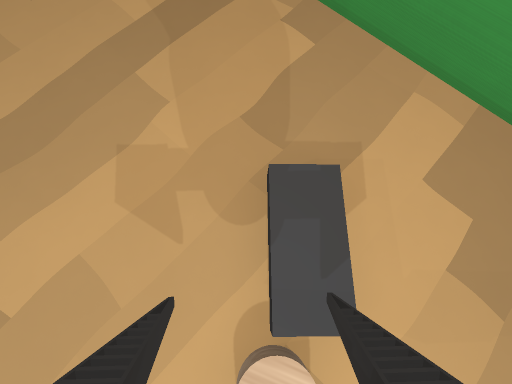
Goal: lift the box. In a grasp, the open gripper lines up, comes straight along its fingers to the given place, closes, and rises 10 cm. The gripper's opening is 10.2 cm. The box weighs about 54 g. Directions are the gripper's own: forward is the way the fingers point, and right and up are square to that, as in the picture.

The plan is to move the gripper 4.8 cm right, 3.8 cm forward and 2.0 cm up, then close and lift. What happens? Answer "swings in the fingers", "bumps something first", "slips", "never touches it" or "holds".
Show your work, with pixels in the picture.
Open fingertips: (246, 247) and (372, 245)
Their height above the table: 1.9 cm
Way in: clear.
The fingers overlap it by 1.1 cm from their tips.
Width at the pads: 6.0 cm
Once gripped, the pads press on it head-on.
Weight: about 54 g
Center of mass: (306, 243)
The pads can hold that.
Answer: holds

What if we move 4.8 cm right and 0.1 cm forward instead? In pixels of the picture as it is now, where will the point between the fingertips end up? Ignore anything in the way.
(322, 296)

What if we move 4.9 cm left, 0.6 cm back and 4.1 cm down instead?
(179, 361)
